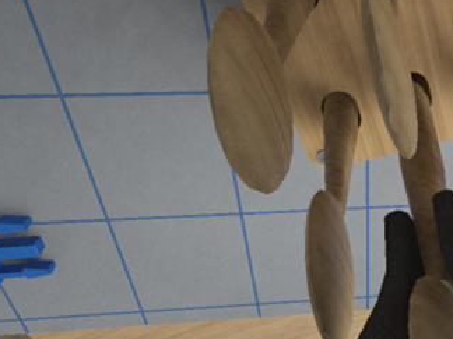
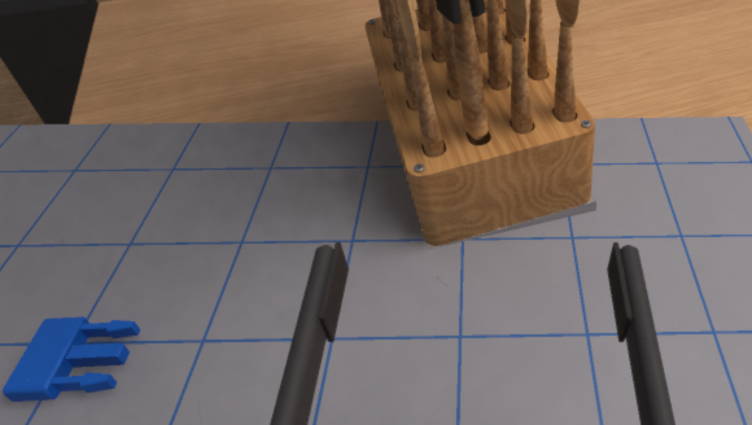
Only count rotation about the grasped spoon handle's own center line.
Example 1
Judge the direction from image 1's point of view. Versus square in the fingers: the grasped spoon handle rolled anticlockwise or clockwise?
Anticlockwise
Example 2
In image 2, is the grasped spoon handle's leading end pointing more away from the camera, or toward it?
Away
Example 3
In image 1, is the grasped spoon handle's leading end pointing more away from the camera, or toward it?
Away
